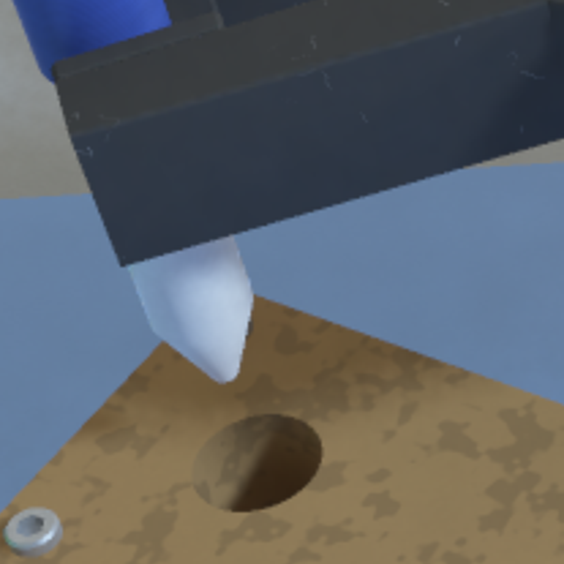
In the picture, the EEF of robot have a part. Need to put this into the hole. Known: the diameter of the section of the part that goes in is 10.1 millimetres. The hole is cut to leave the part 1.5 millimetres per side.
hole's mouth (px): (257, 462)
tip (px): (225, 373)
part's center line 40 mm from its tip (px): (108, 55)
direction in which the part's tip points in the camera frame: [0.14, 0.67, 0.73]

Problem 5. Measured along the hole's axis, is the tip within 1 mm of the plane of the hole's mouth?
no
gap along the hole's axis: 11.1 mm
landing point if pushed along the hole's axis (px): (254, 452)

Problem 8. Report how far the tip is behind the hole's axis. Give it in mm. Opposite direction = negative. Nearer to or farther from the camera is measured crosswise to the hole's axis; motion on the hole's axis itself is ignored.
1.5

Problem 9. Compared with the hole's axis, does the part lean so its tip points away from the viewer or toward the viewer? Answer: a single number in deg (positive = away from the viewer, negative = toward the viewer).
0.6
